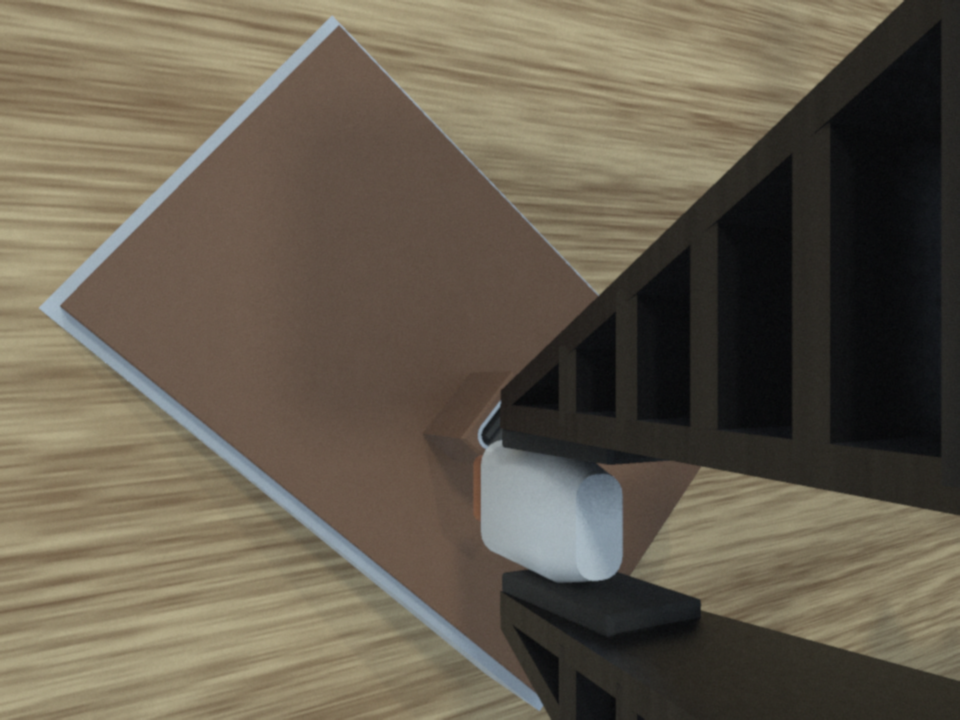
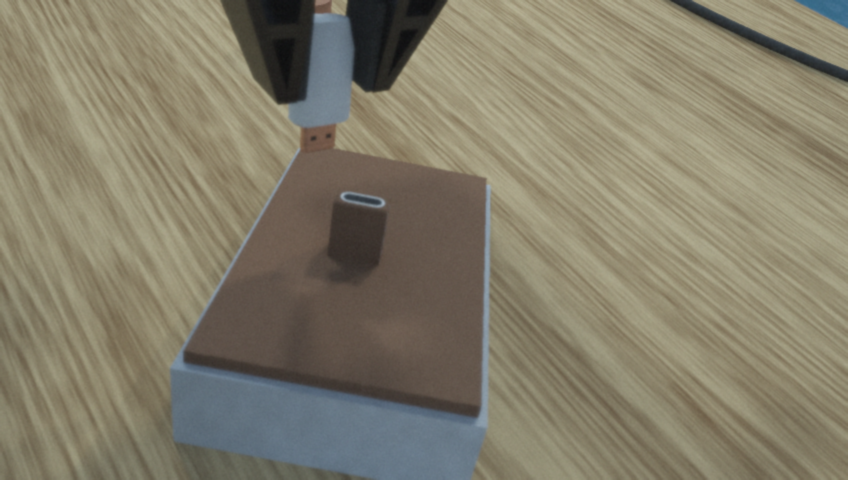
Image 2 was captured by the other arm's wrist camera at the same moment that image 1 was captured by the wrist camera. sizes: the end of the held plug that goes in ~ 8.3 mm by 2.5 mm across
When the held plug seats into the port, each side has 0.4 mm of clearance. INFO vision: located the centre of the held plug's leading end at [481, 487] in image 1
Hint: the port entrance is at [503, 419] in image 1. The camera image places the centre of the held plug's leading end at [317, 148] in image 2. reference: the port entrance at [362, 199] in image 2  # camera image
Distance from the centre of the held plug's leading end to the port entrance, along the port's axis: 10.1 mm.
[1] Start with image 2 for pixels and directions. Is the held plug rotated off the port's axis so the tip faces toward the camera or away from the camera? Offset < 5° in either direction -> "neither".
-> neither

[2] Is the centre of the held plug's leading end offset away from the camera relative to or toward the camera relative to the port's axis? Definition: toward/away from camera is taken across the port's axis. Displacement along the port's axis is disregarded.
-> Away

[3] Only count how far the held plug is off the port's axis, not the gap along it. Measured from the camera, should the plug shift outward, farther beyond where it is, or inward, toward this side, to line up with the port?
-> Inward

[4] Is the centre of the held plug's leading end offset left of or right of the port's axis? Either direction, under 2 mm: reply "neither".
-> Left

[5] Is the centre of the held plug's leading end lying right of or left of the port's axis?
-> Left

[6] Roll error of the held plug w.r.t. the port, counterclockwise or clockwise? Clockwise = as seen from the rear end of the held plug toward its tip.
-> Counterclockwise

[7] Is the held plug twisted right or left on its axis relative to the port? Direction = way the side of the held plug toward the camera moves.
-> Right

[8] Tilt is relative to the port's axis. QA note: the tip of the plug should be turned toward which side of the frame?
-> Left

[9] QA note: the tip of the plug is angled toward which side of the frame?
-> Right
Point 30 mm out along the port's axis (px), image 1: [625, 428]
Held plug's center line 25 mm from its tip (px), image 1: [581, 521]
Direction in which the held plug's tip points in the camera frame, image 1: [-0.40, 0.00, 0.92]
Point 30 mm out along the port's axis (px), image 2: [380, 73]
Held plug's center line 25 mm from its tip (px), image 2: [323, 35]
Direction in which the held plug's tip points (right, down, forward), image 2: [-0.13, 0.83, 0.54]
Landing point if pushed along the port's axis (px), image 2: [313, 188]
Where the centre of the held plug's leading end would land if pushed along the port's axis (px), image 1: [450, 480]
